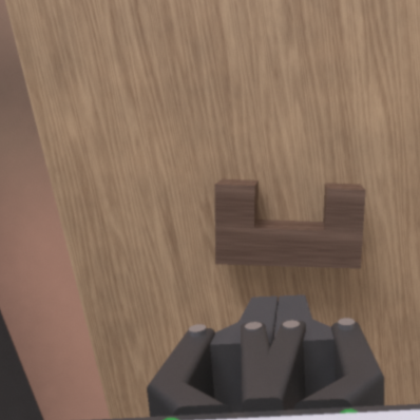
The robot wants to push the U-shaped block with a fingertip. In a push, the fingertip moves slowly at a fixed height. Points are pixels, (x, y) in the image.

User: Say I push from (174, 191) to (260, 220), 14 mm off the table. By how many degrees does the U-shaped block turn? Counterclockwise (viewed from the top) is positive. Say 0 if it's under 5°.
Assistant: 0
